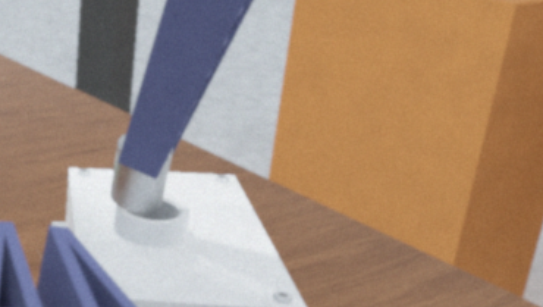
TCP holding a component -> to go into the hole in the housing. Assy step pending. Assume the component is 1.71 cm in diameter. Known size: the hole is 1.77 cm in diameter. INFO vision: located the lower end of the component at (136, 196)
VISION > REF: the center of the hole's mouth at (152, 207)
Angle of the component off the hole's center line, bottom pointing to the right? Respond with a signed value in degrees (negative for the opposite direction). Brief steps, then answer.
Bottom at (136, 196)
10 mm back along its center line: (140, 172)
If it were straight, that would be at (138, 169)
The difference has a component of 2.3 px to the right
At about 3.17 px/mm, that's 2.3 / 3.17 = 0.7 mm
Its top leans asin(0.7 / 10) = 4° that way, so its bottom points to the left
=> -4

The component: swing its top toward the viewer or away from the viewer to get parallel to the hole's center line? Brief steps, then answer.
If it were straight, the component would be seen about 66° from end-on
It's seen about 55° from end-on
Its top leans 66 - 55 = 11° toward the viewer, so its bottom points away from the viewer
=> Away

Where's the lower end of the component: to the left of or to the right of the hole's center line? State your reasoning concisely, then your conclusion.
Bottom at (136, 196), hole at (152, 207)
Gap along the axis ≈ 2.7 mm
Pushed straight in, it lands at (135, 204)
Its miss has a component of 17.3 px to the left
Scale that way ≈ 3.13 px/mm
Offset = 17.3 / 3.13 = 5.5 mm
=> Left

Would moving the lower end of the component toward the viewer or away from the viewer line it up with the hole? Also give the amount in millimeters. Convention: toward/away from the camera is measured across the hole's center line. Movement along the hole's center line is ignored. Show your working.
Bottom at (136, 196), hole at (152, 207)
Gap along the axis ≈ 2.7 mm
Pushed straight in, it lands at (135, 204)
Its miss has a component of 1.5 px away from the viewer
Scale that way ≈ 1.25 px/mm
Offset = 1.5 / 1.25 = 1.2 mm
=> Toward, 1.2 mm
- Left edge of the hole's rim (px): (124, 204)
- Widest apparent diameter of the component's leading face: 53 px
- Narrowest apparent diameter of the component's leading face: 29 px
